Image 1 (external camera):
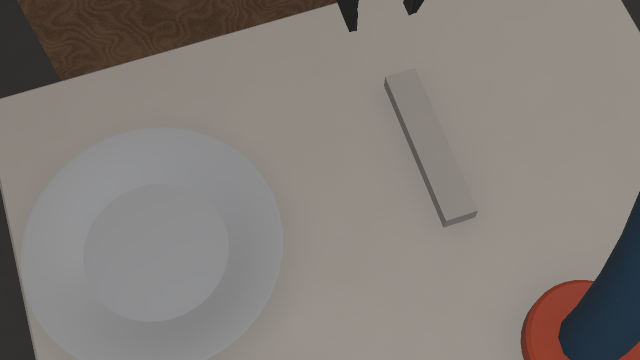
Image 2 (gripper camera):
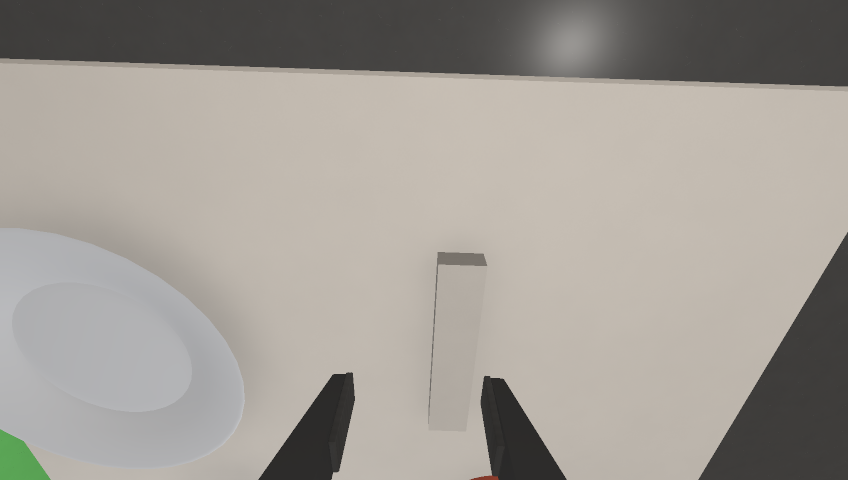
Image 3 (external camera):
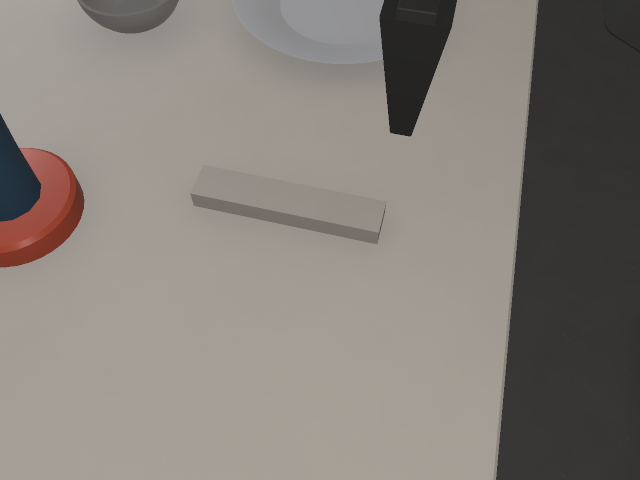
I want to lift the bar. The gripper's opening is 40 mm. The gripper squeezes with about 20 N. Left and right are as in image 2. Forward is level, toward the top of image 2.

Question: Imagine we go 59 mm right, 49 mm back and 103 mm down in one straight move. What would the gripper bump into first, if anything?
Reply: The bar
